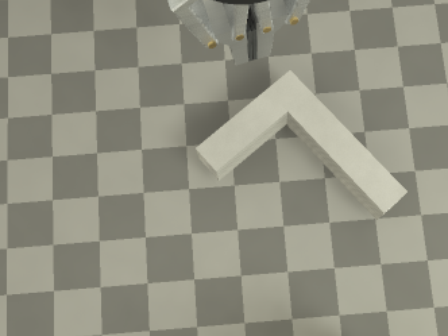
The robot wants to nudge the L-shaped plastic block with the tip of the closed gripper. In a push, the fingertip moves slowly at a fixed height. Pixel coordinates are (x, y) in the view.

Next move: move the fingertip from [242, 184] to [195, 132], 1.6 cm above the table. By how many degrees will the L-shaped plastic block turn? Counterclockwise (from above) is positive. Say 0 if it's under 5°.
-30
